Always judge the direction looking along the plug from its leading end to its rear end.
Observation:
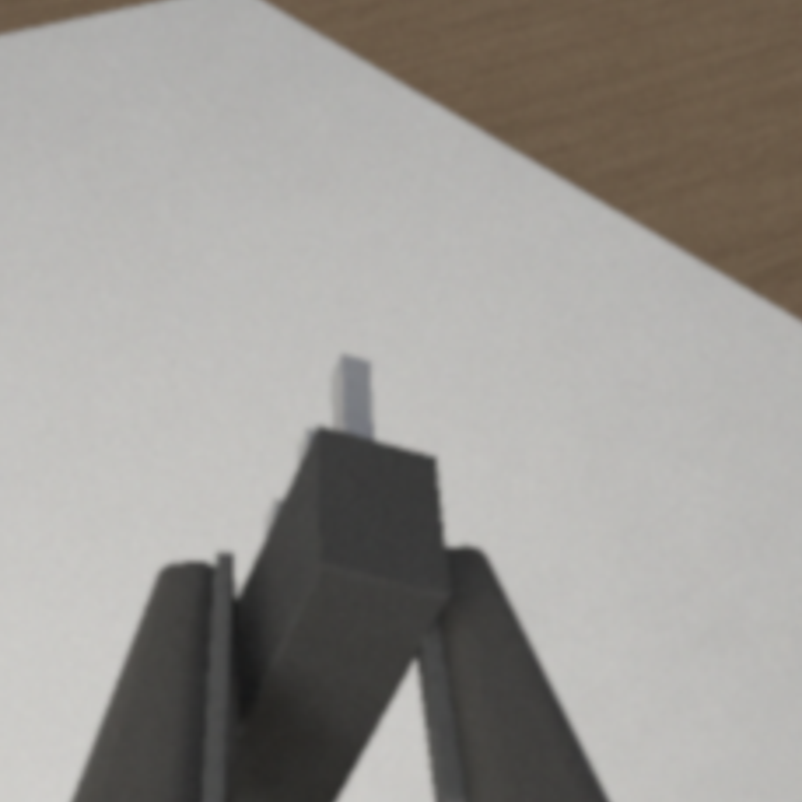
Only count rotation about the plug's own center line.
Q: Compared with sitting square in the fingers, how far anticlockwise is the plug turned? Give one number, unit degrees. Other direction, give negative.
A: 22
